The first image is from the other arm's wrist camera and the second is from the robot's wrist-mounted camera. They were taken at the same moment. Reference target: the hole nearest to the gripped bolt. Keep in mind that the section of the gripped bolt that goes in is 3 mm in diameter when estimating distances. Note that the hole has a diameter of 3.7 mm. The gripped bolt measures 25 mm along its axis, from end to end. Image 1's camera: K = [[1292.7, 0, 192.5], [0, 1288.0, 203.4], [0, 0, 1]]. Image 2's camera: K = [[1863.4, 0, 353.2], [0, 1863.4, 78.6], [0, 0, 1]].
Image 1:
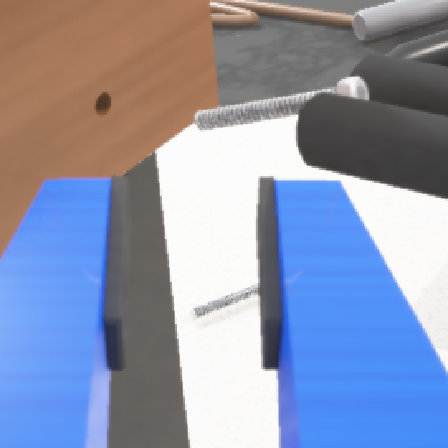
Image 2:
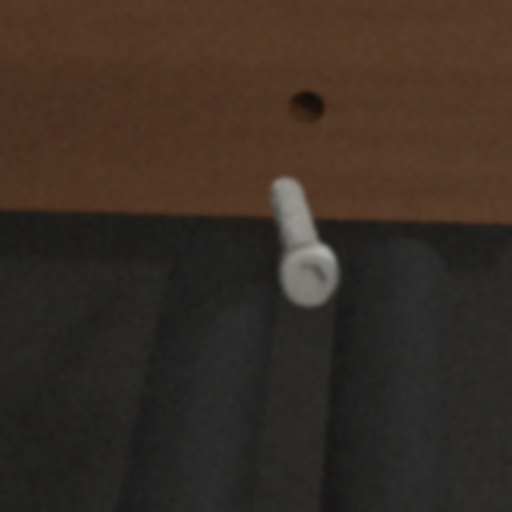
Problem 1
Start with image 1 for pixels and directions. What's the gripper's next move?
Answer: Tilt the gripped bolt's tail end 19 deg down in the image and 2 deg away from the camera, pivoting on its leading end. Move the gripped bolt 0.8 mm down in the image and 1.5 mm away from the camera. Then push it straight in.
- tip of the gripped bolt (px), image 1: [199, 121]
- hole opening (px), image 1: [103, 104]
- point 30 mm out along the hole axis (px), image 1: [273, 144]
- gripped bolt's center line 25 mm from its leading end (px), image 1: [359, 94]
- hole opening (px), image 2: [306, 107]
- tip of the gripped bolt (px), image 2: [285, 193]
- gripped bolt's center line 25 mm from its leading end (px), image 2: [309, 277]
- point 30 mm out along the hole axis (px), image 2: [286, 280]
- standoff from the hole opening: 18.4 mm
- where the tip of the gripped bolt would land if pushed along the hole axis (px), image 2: [298, 94]
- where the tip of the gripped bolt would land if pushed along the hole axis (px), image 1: [98, 98]
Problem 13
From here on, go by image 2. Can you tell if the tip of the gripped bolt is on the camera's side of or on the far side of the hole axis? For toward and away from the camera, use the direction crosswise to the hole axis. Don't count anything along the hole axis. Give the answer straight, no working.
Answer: camera's side
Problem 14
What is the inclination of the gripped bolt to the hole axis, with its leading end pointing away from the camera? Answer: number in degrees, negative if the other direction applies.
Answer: 18
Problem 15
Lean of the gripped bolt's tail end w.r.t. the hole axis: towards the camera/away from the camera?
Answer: towards
